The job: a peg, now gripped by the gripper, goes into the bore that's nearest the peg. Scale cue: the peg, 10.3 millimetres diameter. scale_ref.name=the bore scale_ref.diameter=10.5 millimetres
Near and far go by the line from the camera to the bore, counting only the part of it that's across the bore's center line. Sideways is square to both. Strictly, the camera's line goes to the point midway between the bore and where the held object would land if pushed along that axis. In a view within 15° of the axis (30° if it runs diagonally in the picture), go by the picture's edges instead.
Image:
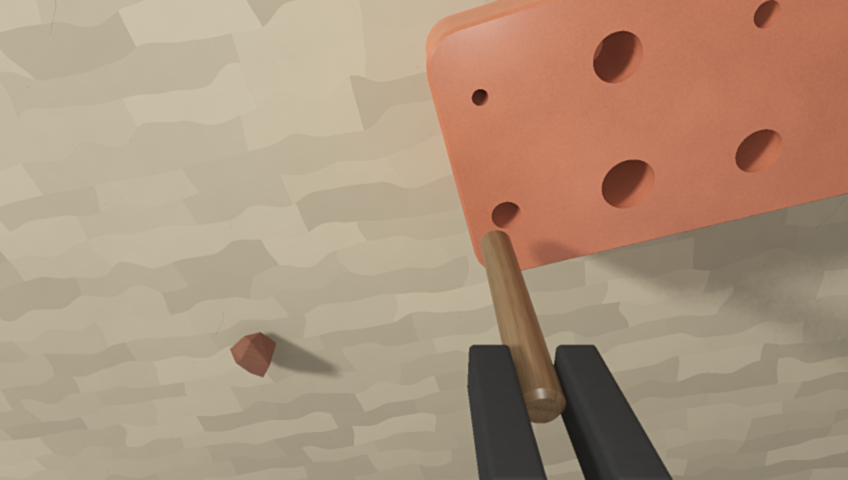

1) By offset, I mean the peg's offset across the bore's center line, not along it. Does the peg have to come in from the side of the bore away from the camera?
Yes
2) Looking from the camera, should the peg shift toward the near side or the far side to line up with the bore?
Near side
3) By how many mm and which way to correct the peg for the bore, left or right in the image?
6 mm right
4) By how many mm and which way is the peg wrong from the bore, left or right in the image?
6 mm left
